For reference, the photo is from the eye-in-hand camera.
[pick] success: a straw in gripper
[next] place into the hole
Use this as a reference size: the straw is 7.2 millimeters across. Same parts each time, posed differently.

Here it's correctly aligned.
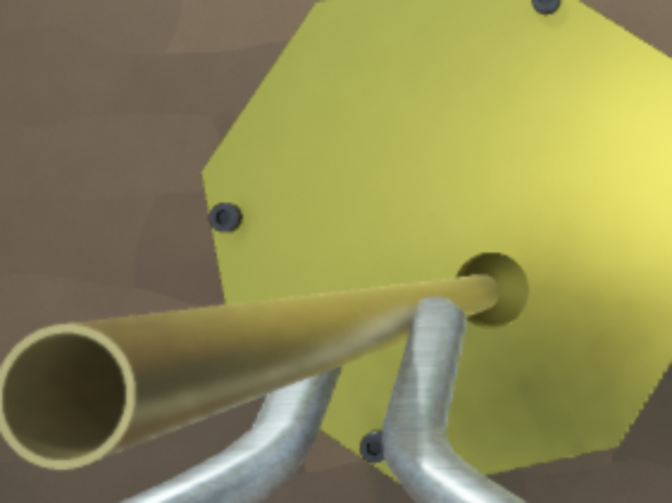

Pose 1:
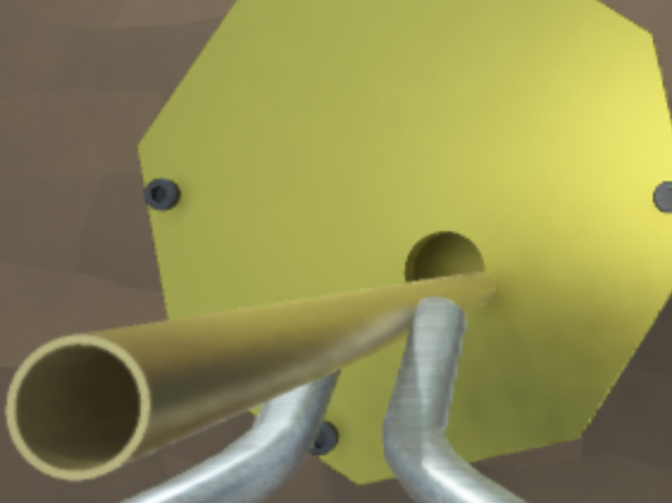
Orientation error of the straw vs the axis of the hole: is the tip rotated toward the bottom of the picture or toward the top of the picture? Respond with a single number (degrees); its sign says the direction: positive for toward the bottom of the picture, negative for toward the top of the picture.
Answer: -1
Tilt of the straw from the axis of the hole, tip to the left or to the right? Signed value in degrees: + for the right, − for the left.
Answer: -1
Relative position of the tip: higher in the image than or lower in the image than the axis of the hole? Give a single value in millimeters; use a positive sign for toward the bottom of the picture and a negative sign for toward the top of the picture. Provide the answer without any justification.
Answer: 3.7
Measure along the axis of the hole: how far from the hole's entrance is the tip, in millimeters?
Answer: Unclear when looking along the axis: roughly 0 to 6 mm. A look from the side would settle it.

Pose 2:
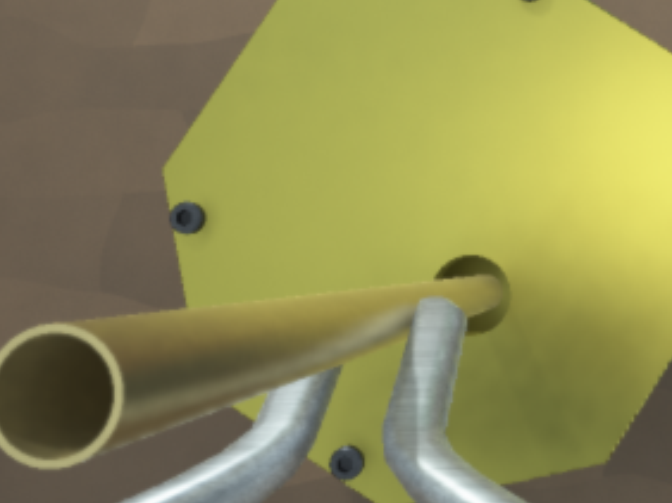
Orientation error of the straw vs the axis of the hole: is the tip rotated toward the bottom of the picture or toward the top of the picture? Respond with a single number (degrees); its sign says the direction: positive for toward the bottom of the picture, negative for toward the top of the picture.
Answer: 0
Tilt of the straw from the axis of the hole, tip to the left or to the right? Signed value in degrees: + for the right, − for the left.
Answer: 1
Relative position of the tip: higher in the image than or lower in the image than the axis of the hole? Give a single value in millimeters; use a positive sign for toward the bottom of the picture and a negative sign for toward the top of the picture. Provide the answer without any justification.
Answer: -0.6
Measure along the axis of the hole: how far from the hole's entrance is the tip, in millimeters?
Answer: Unclear when looking along the axis: roughly 0 to 6 mm. A look from the side would settle it.

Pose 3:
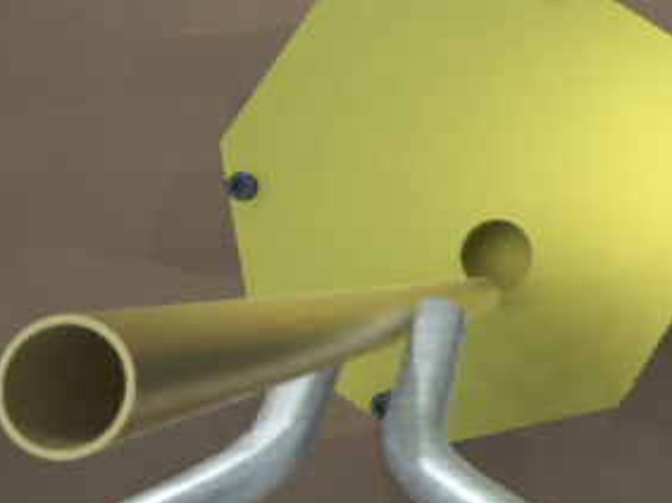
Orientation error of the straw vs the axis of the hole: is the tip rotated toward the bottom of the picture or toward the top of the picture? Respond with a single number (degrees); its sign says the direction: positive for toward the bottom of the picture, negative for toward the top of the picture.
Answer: 0
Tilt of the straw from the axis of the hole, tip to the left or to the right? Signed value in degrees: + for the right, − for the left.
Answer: 0
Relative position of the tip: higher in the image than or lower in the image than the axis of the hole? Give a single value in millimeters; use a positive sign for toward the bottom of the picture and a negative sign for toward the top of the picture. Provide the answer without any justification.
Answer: 8.3
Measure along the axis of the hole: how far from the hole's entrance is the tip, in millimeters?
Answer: Unclear when looking along the axis: roughly 5 to 22 mm. A look from the side would settle it.

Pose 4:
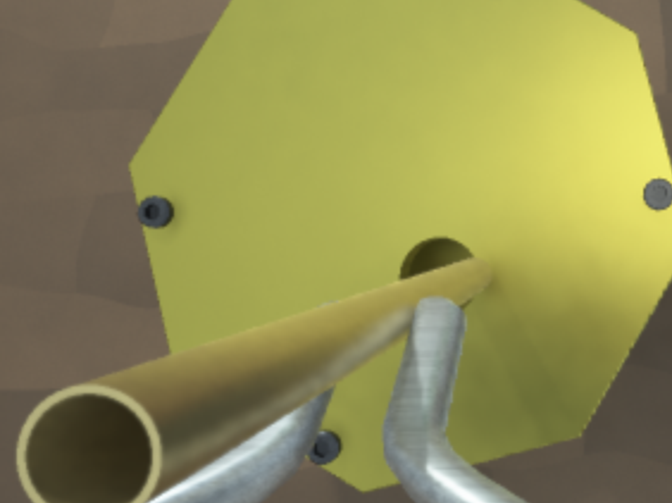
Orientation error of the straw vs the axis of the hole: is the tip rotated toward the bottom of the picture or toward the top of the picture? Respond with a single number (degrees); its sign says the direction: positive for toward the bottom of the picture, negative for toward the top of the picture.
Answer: -3
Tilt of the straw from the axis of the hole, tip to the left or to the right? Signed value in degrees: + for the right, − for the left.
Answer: -2
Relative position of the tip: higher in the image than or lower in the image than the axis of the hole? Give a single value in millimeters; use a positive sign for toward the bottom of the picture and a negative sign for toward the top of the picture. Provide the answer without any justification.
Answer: -0.4
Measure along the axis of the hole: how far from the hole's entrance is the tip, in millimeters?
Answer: Unclear when looking along the axis: roughly 0 to 8 mm. A look from the side would settle it.

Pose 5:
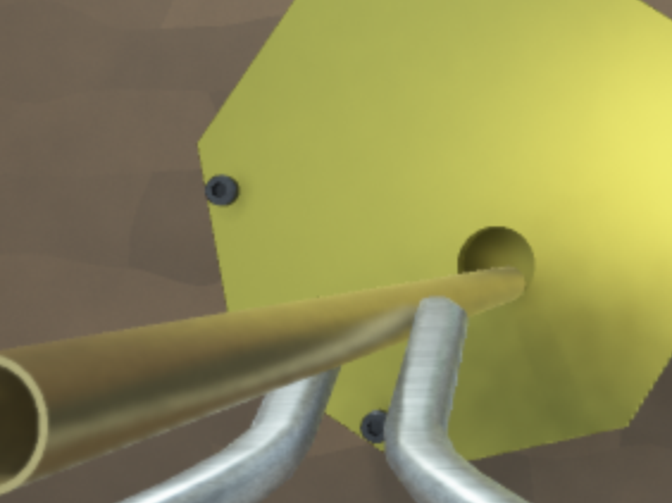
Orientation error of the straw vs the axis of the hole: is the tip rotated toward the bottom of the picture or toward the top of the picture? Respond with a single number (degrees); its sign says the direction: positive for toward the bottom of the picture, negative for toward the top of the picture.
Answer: -2
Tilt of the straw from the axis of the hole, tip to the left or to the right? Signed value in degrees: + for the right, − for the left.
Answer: 5
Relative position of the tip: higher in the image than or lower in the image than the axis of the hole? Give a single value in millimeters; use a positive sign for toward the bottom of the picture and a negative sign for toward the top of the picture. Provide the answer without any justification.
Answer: 3.8
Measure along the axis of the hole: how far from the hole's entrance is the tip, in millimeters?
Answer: Unclear when looking along the axis: roughly 0 to 11 mm. A look from the side would settle it.

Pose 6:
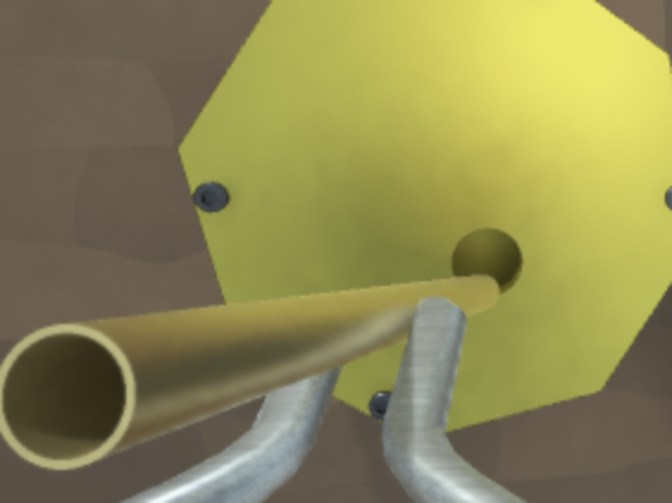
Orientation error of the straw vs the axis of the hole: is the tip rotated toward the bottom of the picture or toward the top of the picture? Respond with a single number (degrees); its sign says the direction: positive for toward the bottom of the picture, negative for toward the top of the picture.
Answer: 12
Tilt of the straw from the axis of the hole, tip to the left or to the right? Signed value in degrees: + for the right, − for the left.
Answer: 11
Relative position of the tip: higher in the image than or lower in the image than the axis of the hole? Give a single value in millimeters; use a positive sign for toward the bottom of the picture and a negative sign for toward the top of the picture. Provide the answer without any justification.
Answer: 1.4
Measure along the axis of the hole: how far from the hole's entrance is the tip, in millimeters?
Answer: Unclear when looking along the axis: roughly 12 to 29 mm. A look from the side would settle it.

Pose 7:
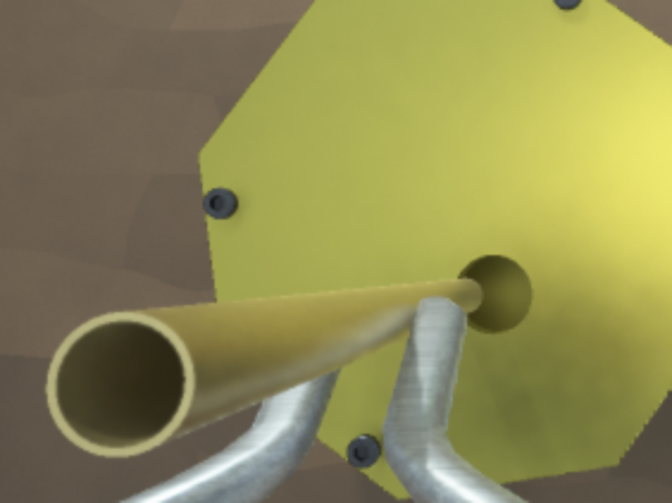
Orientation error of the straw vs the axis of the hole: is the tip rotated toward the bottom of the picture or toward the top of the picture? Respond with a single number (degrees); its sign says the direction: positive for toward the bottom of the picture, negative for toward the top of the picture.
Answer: 1
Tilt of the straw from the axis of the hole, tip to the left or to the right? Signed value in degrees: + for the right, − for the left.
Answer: -3
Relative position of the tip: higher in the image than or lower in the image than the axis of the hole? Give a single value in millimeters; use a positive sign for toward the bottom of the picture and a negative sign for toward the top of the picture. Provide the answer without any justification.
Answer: 0.1
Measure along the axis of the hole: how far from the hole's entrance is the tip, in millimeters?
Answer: Unclear when looking along the axis: roughly 0 to 10 mm. A look from the side would settle it.
